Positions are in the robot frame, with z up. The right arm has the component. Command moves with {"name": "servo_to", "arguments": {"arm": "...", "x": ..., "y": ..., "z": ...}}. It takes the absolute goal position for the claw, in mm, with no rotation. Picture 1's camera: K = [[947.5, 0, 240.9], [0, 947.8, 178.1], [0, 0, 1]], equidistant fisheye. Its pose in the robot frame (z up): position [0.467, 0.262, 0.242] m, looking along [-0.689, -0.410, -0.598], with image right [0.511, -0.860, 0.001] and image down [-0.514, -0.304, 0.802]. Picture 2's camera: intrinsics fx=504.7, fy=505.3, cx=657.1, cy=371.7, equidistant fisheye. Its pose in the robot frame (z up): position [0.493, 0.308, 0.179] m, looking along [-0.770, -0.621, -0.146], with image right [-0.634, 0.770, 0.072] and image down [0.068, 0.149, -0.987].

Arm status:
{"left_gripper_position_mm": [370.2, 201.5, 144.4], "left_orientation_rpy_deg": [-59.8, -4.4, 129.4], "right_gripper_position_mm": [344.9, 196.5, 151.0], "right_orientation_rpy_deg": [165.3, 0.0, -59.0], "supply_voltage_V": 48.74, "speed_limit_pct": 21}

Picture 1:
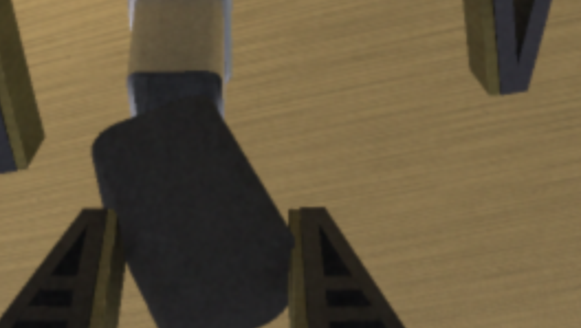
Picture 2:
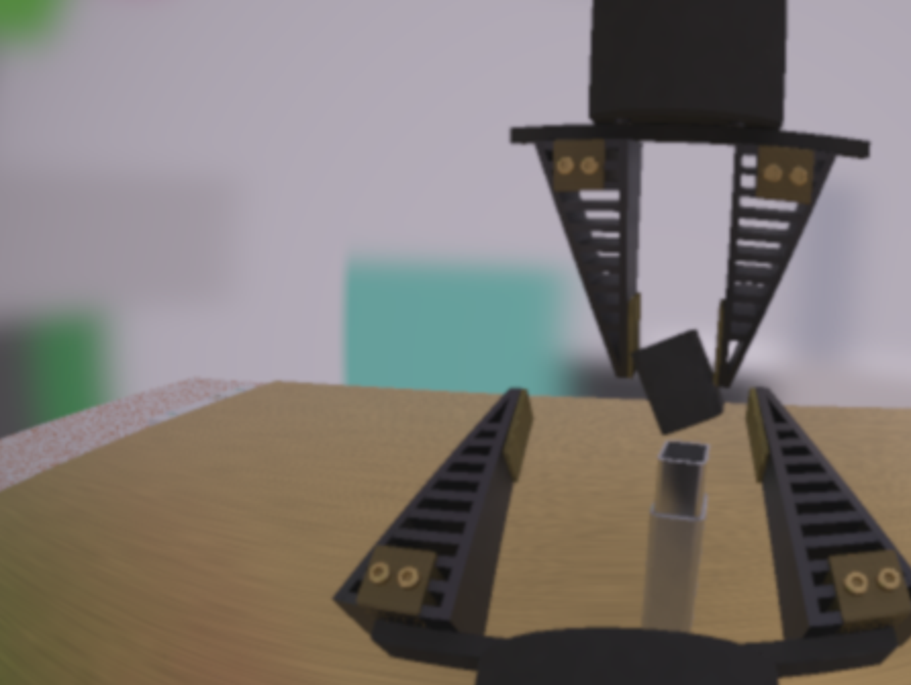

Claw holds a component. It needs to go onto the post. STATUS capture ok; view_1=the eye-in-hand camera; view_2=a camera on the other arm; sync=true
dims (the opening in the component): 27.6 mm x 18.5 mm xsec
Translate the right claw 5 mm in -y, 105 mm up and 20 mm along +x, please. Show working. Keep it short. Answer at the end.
Now at [344.9, 196.5, 151.0]
Move by [20.0, -5.0, 105.0]
x: 344.9 + 20.0 = 364.9
y: 196.5 - 5.0 = 191.5
z: 151.0 + 105.0 = 256.0
Answer: {"name": "servo_to", "arguments": {"arm": "right", "x": 364.9, "y": 191.5, "z": 256.0}}
